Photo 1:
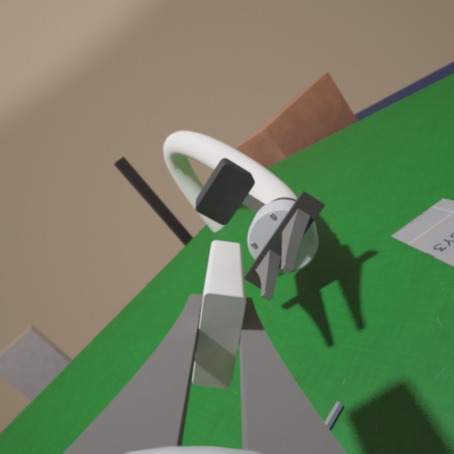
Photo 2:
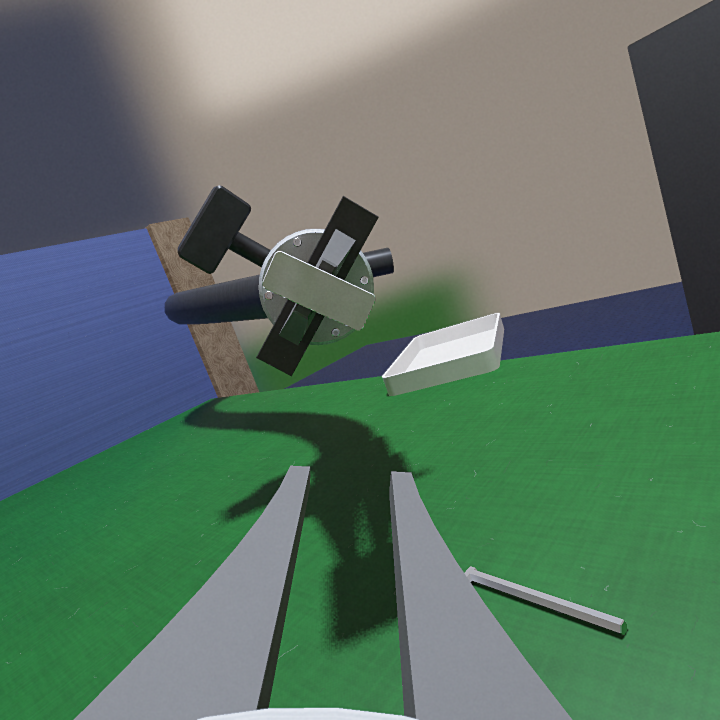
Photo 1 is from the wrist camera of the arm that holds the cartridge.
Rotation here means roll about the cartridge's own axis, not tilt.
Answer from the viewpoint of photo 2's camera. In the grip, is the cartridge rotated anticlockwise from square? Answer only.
yes

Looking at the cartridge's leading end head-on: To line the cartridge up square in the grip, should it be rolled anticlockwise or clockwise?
clockwise
